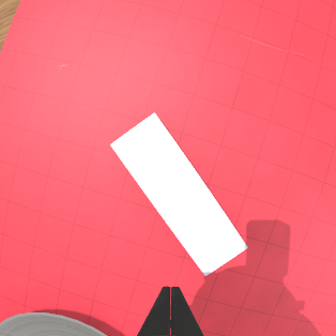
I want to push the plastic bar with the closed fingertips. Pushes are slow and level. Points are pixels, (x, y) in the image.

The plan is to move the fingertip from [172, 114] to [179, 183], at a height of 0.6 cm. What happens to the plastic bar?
It slides, and turns counterclockwise by about 15° (seen from above).
